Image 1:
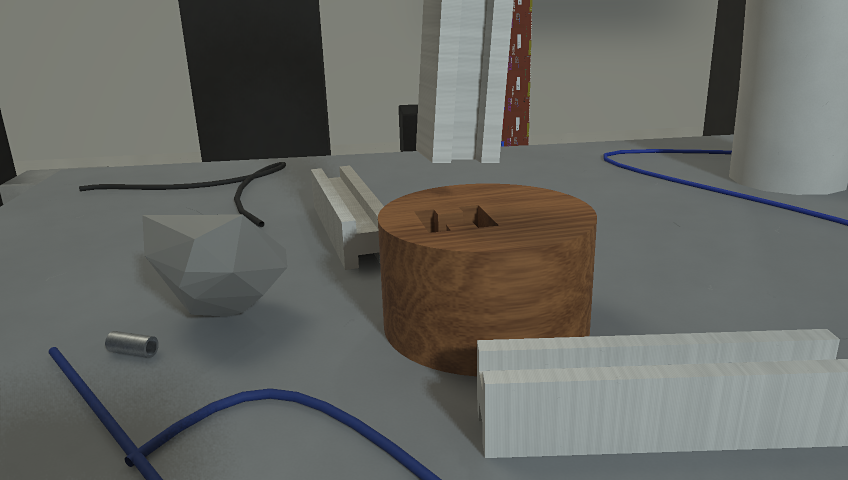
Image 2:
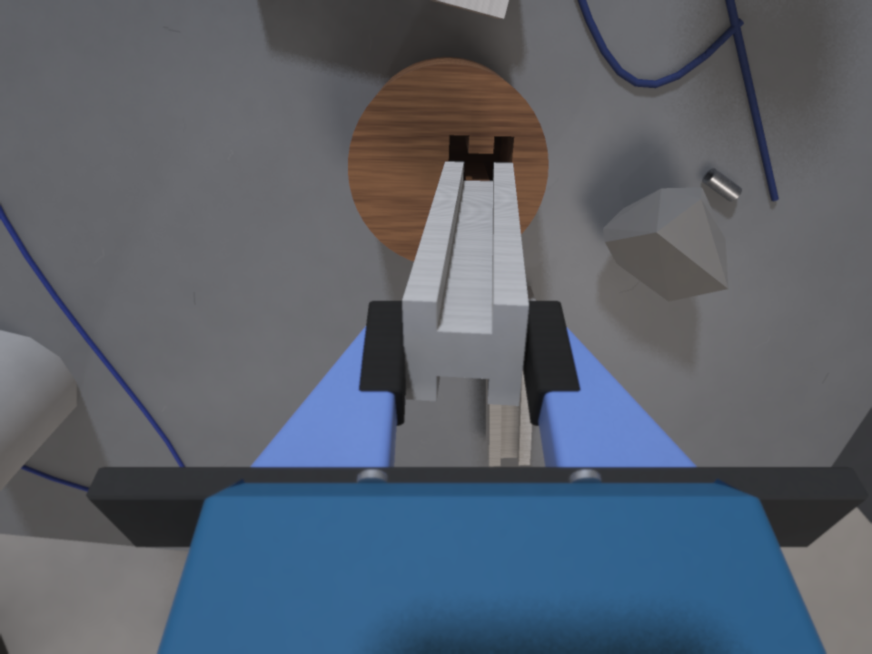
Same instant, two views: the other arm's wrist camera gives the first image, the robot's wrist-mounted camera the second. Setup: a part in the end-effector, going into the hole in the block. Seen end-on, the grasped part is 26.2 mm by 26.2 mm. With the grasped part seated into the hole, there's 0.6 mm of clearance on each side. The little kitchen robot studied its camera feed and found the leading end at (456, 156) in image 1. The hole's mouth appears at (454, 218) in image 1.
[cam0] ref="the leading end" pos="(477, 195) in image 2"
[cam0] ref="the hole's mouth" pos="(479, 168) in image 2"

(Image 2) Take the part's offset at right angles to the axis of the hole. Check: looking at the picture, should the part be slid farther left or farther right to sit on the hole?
Farther right

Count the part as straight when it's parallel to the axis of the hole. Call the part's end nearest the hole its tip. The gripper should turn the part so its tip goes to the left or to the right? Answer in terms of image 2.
So the tip goes to the left.

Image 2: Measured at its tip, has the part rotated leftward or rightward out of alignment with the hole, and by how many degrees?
Rightward, 5°

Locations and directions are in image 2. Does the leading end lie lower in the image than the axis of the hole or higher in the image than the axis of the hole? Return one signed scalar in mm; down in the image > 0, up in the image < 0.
5

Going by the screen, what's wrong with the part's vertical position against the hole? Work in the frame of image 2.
It's low

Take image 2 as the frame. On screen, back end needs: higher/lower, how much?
Higher, 2°

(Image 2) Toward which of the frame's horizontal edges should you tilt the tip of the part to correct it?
Toward the bottom edge

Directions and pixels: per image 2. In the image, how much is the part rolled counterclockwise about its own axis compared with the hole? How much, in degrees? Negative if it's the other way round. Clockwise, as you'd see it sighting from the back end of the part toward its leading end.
1
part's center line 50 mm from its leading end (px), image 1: (465, 22)
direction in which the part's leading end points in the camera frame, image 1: [-0.05, 0.95, 0.30]
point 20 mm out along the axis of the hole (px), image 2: (483, 180)
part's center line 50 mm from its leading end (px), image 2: (473, 243)
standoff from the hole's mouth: 24 mm
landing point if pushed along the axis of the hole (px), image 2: (474, 180)
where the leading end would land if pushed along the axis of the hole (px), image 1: (456, 213)

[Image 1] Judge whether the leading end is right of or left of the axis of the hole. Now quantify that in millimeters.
right, 1 mm

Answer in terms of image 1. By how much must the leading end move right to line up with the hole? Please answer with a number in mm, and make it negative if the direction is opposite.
-1

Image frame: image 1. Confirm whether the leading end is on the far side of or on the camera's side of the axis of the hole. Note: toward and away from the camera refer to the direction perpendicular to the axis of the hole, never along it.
far side

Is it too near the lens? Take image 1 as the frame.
No
